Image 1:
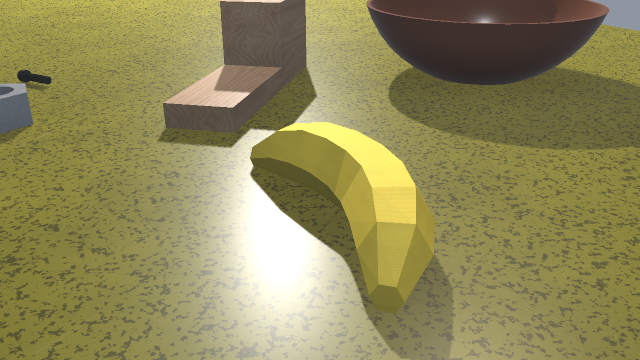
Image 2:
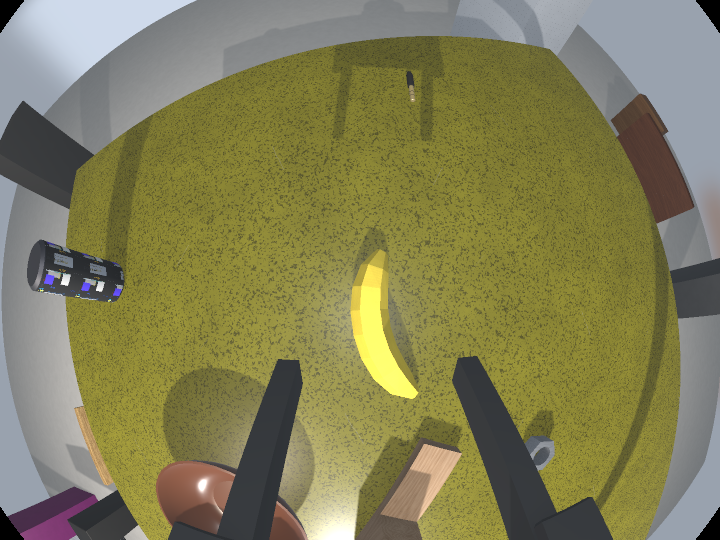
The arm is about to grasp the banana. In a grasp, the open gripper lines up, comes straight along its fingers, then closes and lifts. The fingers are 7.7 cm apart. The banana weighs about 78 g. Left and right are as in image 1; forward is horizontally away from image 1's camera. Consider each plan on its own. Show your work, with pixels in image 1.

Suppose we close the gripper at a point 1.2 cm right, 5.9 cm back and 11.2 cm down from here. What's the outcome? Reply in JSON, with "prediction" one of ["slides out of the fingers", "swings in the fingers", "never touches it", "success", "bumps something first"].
Open fingertips: (296, 250) and (498, 230)
Their height above the table: 1.0 cm
Way in: clear.
The fingers overlap it by 2.7 cm from their tips.
Width at the pads: 3.2 cm
Once gripped, the pads press on it head-on.
Weight: about 78 g
Center of mass: (350, 184)
The pads can hold that.
Answer: {"prediction": "success"}

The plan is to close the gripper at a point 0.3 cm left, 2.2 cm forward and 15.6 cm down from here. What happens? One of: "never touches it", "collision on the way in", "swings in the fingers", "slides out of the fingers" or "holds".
Open fingertips: (275, 244) and (421, 229)
Their height above the table: -3.4 cm
Way in: a finger hits the banana at (264, 139).
Answer: collision on the way in

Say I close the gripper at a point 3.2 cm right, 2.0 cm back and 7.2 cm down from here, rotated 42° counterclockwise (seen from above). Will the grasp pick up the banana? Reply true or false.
Open fingertips: (393, 130) and (483, 84)
Their height above the table: 4.9 cm
Way in: clear.
Between the pads: nothing. They close 2.0 cm short of it.
Answer: false

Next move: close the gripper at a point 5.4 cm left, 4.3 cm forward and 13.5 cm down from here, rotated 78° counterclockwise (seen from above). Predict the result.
Open fingertips: (242, 217) and (260, 157)
Their height above the table: -1.4 cm
Way in: a finger hits the stepped block at (217, 107).
Answer: A finger hits the stepped block on the way in.

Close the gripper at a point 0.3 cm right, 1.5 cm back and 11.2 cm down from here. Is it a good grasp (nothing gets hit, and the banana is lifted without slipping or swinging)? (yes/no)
Open fingertips: (280, 197) and (453, 182)
Their height above the table: 1.0 cm
Way in: clear.
The fingers overlap it by 2.7 cm from their tips.
Width at the pads: 3.7 cm
Once gripped, the pads press on it about 10° from head-on.
Weight: about 78 g
Center of mass: (350, 184)
The pads can hold that.
Answer: yes
